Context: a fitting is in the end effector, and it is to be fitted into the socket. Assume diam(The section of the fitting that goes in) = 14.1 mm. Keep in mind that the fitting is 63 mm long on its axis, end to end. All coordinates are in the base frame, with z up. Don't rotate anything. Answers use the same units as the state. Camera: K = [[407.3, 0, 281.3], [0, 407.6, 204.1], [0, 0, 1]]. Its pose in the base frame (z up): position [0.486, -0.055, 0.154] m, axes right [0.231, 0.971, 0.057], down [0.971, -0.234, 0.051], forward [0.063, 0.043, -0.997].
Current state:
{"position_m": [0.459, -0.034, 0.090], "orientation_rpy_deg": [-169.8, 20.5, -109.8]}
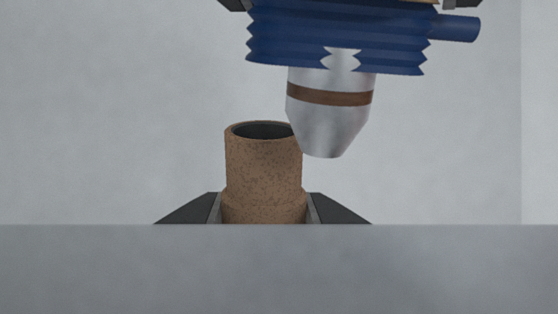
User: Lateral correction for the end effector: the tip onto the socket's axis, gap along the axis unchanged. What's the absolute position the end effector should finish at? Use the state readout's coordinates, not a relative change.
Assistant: [0.446, -0.041, 0.065]
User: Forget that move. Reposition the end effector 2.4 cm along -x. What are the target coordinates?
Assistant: [0.435, -0.034, 0.090]
